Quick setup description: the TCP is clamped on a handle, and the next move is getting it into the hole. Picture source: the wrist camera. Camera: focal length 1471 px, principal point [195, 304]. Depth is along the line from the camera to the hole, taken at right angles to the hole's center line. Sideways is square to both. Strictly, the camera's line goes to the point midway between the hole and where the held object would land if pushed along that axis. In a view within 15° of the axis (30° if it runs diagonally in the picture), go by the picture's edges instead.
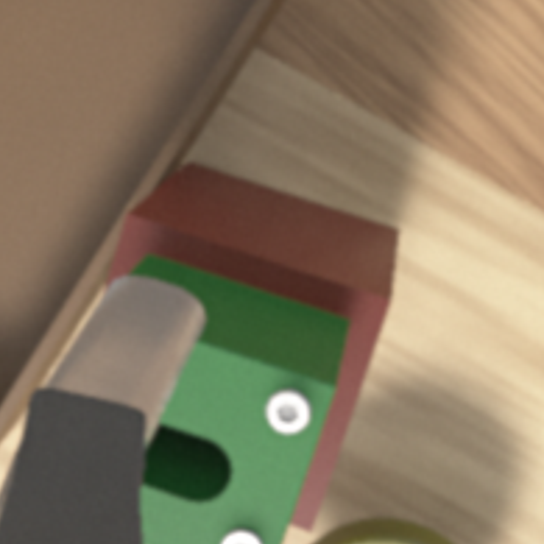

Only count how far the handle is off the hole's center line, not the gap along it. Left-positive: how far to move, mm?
-14.3 mm
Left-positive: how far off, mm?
14.3 mm
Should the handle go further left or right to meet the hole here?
right
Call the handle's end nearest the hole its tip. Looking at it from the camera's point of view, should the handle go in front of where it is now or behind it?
behind
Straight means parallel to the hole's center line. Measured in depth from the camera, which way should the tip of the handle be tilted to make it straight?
Away from the camera
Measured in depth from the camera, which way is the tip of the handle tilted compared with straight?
Toward the camera
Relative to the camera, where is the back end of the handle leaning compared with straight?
Away from the camera
